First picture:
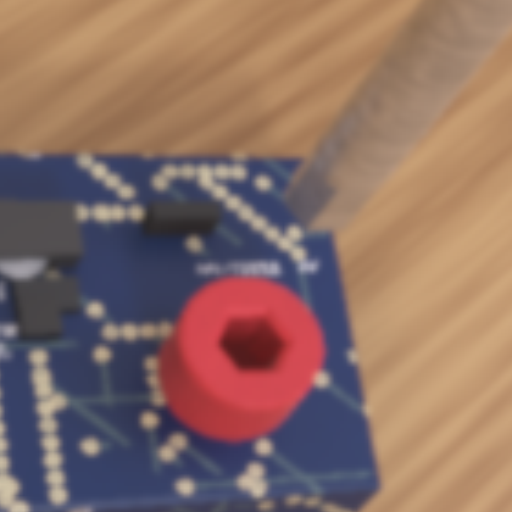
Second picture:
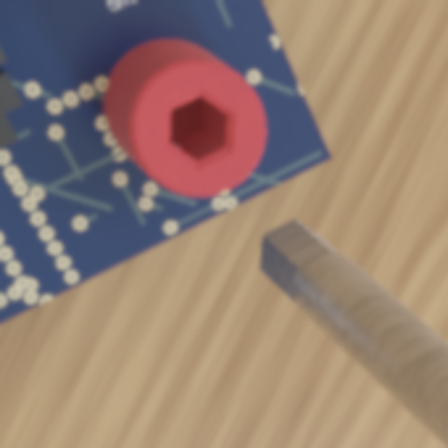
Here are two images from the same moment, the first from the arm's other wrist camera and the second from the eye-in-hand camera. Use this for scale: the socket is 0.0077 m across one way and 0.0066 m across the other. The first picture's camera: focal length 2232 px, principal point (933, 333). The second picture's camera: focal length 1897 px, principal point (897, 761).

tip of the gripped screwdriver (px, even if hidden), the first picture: (318, 202)
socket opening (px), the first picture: (253, 340)
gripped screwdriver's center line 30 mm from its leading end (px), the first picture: (429, 60)
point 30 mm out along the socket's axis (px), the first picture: (340, 220)
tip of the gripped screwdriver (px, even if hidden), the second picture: (288, 251)
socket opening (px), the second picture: (200, 130)
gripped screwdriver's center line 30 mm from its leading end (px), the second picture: (415, 365)
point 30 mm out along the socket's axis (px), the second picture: (299, 210)
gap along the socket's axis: 3.56 cm
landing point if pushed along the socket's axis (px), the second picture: (171, 152)
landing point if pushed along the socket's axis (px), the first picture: (216, 348)
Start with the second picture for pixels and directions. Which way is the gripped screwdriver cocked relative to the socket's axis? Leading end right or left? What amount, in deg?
left, 1°
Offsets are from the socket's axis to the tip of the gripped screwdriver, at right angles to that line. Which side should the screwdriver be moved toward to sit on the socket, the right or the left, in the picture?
right
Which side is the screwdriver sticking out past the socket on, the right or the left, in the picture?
left
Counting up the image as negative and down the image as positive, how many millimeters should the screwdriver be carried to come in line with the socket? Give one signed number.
-1.8 mm
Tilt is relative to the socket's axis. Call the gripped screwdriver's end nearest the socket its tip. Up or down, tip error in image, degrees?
Up 2°
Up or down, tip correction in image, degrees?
Down 2°
